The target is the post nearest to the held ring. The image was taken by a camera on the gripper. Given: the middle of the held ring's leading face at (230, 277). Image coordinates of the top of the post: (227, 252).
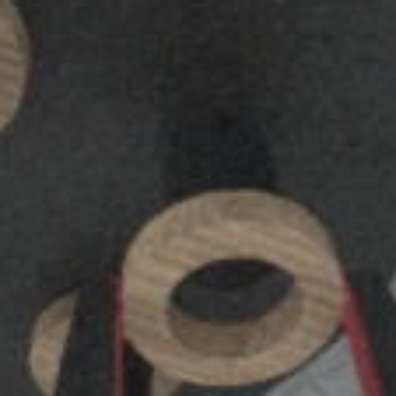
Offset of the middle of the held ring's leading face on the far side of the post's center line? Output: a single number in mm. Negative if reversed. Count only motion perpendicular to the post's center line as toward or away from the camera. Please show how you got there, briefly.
Leading end at (230, 277), post at (227, 252)
Gap along the axis ≈ 5.5 mm
Pushed straight on, it lands at (228, 257)
Its miss has a component of 5.1 px to the far side
Scale that way ≈ 4.18 px/mm
Offset = 5.1 / 4.18 = 1.2 mm
So: 1.2

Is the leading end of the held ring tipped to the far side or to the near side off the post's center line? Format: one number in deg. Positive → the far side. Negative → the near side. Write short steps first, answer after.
Leading end at (230, 277)
10 mm back along its center line: (235, 316)
If it were straight, that would be at (234, 317)
The difference has a component of 0.8 px to the near side
At about 4.21 px/mm, that's 0.8 / 4.21 = 0.2 mm
Its tail end leans asin(0.2 / 10) = 1° that way, so its leading end points to the far side
So: 1
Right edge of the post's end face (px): (279, 246)
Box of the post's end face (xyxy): [175, 210, 279, 290]
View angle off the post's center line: 40°
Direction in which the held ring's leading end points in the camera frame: [-0.04, -0.56, 0.83]
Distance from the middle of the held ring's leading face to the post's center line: 1.2 mm
